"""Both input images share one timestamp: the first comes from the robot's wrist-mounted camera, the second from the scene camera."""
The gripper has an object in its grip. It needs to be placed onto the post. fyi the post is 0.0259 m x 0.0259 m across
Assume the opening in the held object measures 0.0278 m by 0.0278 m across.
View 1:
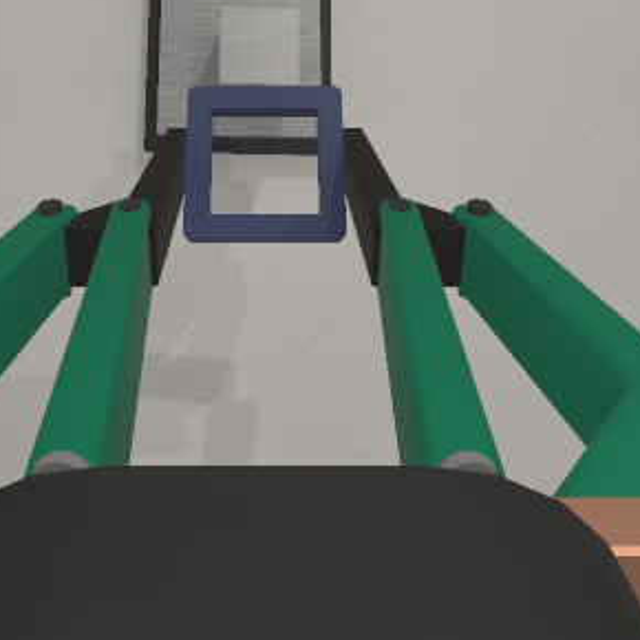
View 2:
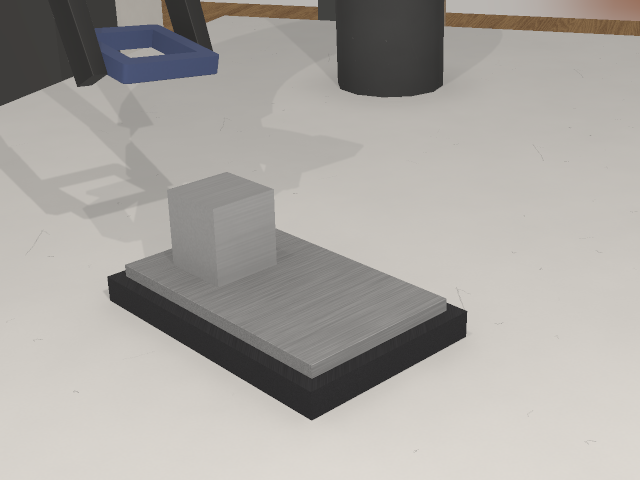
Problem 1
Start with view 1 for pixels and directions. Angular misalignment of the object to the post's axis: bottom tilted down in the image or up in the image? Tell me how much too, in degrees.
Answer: Down, 9°

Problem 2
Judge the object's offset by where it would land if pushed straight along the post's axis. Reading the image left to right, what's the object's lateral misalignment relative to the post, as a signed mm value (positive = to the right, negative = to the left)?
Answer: -1.4 mm

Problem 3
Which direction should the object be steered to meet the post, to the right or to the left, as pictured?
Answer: It should be steered to the right.

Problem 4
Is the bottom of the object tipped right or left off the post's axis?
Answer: Right

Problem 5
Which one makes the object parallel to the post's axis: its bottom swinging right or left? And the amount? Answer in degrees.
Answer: Left, 5°

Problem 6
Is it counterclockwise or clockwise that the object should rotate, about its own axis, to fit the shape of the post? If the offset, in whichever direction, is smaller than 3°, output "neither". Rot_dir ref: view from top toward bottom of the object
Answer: neither

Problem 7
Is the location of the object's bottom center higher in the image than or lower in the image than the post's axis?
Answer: Lower

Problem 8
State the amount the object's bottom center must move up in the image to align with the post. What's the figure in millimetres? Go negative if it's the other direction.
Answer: 44.1

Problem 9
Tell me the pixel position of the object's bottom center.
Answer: (264, 166)

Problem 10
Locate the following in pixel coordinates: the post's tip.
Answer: (259, 45)

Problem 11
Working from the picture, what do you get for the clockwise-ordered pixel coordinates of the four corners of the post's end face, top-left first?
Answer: (220, 6), (298, 9), (298, 85), (218, 83)

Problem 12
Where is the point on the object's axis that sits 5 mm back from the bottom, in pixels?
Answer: (264, 161)

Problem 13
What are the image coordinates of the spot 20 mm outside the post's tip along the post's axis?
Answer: (264, 26)

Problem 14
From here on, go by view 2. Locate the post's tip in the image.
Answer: (220, 189)

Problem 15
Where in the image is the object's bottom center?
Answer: (141, 61)

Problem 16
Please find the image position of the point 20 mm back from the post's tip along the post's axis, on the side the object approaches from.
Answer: (216, 133)

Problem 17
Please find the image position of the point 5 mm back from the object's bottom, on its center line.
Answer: (142, 48)

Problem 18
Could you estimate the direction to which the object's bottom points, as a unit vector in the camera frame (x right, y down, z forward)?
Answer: [-0.15, 0.89, 0.44]

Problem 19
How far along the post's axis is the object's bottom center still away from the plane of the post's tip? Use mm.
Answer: 37.1 mm

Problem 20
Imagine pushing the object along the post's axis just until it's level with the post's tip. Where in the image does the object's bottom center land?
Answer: (150, 160)

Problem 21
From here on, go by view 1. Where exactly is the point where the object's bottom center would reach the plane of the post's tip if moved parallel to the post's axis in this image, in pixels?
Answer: (254, 180)

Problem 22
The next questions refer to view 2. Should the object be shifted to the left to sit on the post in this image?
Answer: No

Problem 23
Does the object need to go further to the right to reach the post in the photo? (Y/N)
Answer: Y
